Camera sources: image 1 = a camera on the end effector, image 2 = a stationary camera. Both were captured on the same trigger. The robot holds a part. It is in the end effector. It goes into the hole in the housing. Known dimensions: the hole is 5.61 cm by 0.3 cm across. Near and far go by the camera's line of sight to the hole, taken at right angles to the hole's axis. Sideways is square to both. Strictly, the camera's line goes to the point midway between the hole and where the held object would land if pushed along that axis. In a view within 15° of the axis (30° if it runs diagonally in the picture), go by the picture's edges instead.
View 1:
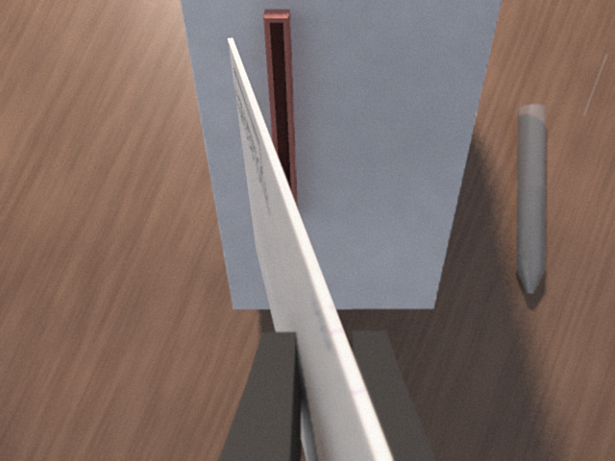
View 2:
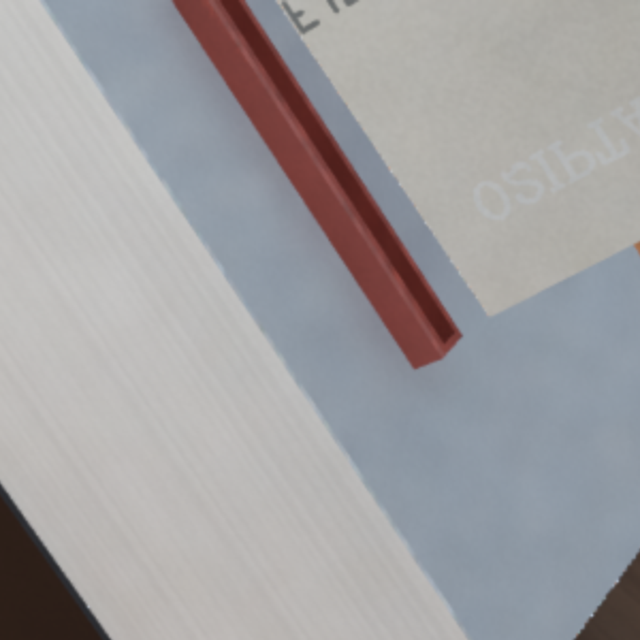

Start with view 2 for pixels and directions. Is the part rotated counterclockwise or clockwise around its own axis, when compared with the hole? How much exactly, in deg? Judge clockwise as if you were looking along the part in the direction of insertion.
1° counterclockwise

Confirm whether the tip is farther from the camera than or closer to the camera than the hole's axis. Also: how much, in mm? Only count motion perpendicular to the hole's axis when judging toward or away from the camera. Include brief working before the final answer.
View 2: tip at (365, 131), hole at (329, 153)
View 1: tip at (245, 159), hole at (282, 138)
Let g be the gap along the axis, d the offset away from view 2's camera, and s the offset downward in view 2
s ≈ -0.4 mm
In view 2 it looks 5.0 mm out along the axis: 0.76 g + 0.65 d = 5.0
In view 1 it looks -7.9 mm across the axis (right is positive): 1.0 d - 0.07 s = -7.9
Solving: g = 13.4 mm, d = -7.9 mm
So: 7.9 mm closer

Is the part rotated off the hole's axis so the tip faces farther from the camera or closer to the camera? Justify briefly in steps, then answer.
If it were straight, the part would be seen about 50° from end-on
It's seen about 64° from end-on
Its back end leans 64 - 50 = 14° farther from the camera, so its tip points closer to the camera
So: closer

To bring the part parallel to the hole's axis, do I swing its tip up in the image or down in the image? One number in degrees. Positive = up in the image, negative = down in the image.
4
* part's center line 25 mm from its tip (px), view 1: (263, 223)
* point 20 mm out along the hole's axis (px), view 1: (278, 182)
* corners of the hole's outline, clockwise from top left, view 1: (269, 22), (283, 22), (292, 225), (282, 225)
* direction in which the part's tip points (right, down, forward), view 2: [-0.74, 0.37, 0.57]
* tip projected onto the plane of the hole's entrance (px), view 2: (288, 169)
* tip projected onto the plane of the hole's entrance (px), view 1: (251, 131)

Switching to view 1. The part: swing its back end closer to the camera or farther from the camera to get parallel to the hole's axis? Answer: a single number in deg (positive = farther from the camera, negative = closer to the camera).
4

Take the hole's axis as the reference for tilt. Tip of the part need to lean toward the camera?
Yes
